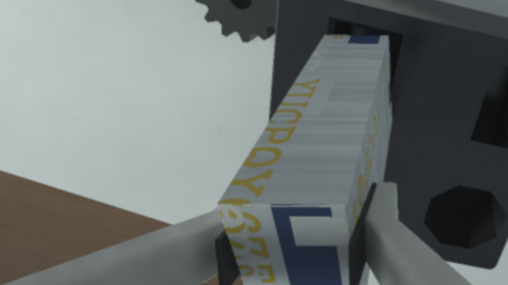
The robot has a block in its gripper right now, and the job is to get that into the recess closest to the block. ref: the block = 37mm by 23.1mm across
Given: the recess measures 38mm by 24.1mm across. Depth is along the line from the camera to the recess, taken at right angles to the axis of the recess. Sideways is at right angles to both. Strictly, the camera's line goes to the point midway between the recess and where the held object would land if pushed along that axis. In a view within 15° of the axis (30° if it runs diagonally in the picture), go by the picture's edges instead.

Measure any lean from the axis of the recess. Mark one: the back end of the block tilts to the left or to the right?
right
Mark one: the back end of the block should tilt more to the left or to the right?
left
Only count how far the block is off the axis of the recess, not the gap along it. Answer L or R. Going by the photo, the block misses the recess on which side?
R
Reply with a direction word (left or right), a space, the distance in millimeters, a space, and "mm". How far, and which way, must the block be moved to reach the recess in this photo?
left 1.6 mm
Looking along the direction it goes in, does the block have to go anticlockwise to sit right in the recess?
No
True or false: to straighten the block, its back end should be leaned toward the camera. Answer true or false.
true
